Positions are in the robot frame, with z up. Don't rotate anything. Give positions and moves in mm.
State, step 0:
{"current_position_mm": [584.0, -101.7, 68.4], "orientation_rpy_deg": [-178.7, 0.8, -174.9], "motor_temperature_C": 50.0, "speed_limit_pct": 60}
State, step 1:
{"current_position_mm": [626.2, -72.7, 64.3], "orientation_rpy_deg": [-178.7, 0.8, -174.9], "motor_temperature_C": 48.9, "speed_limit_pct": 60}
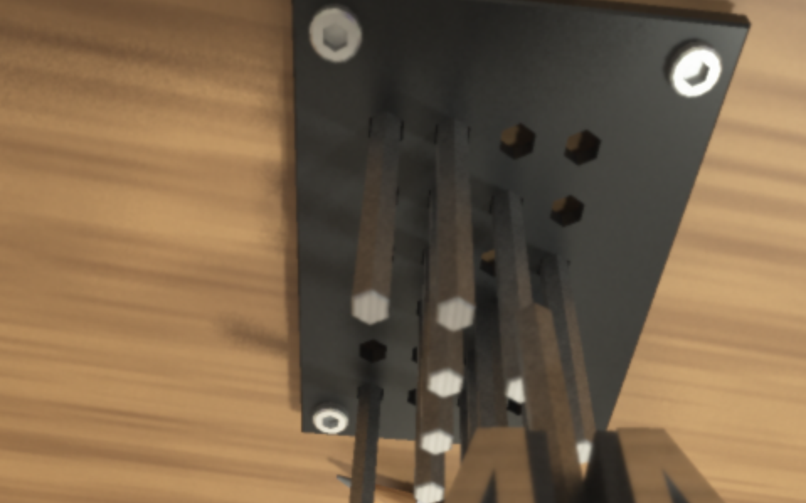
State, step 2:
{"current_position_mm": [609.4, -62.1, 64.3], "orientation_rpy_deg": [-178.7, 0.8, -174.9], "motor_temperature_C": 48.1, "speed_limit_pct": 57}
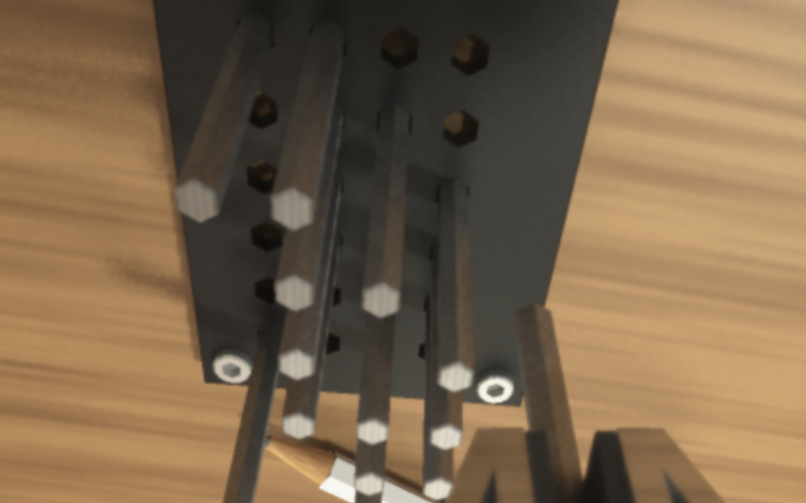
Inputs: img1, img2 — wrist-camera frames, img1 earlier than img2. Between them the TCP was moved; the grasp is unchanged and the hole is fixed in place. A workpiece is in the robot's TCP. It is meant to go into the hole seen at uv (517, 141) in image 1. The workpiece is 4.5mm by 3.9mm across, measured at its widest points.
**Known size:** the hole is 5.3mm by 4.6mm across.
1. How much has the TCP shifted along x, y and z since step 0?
[25.4, 39.6, -4.1]

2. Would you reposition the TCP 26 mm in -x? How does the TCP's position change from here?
[-26.0, 0.0, 0.0]
